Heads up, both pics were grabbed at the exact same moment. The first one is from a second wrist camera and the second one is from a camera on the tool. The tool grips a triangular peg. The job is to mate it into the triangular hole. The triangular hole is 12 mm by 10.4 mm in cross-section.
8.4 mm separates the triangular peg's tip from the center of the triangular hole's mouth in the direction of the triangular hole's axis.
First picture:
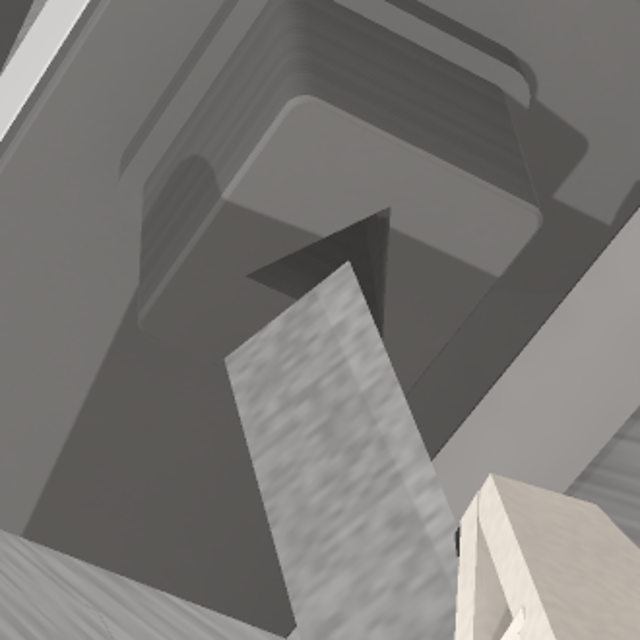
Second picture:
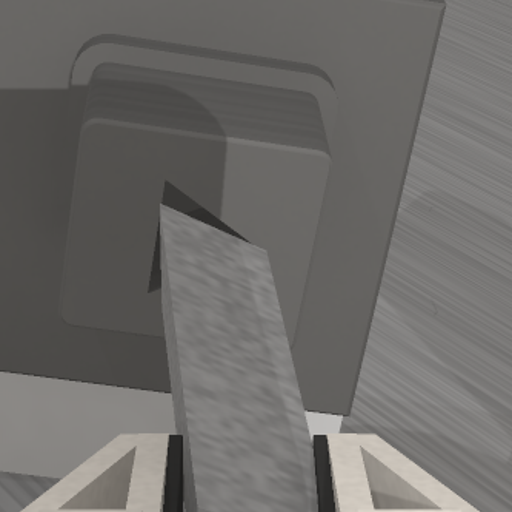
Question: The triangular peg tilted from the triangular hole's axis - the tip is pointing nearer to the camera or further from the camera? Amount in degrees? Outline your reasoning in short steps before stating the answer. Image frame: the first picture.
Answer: If it were straight, the triangular peg would be seen about 40° from end-on
It's seen about 40° from end-on
Its rear end leans 40 - 40 = 0°
Answer: 0 degrees
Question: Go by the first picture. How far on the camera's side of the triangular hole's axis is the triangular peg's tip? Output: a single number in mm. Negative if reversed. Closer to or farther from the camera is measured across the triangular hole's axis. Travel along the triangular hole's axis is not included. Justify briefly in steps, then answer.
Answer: The first picture: tip at [314, 335], triangular hole at [339, 274]
The second picture: tip at [196, 254], triangular hole at [192, 242]
Let g be the gap along the axis, d the offset away from the first picture's camera, and s the offset to the right in the first picture
s ≈ -2.3 mm
In the first picture it looks 3.8 mm out along the axis: 0.61 g + 0.79 d + 0.01 s = 3.8
In the second picture it looks 0.3 mm across the axis (right is positive): -0.88 d + 0.48 s = 0.3
Solving: g = 8.3 mm, d = -1.6 mm
Answer: 1.6
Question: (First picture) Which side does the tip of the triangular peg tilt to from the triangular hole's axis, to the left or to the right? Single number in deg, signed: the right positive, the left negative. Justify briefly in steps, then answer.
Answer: Tip at [314, 335]
20 mm back along its center line: [389, 548]
If it were straight, that would be at [336, 561]
The difference has a component of 53.9 px to the right
At about 17.29 px/mm, that's 53.9 / 17.29 = 3.1 mm
Its rear end leans asin(3.1 / 20) = 9° that way, so its tip points to the left
Answer: -9
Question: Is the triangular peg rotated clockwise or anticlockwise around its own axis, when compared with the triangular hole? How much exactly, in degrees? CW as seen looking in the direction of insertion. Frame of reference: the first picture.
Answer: 9 degrees anticlockwise
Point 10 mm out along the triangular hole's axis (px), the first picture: [350, 365]
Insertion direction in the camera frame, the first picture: [-0.08, -0.44, 0.89]
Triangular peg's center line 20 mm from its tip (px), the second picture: [218, 395]
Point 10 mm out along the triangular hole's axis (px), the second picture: [192, 290]
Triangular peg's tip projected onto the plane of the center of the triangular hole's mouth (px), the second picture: [196, 216]
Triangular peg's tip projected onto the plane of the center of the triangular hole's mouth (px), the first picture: [306, 260]
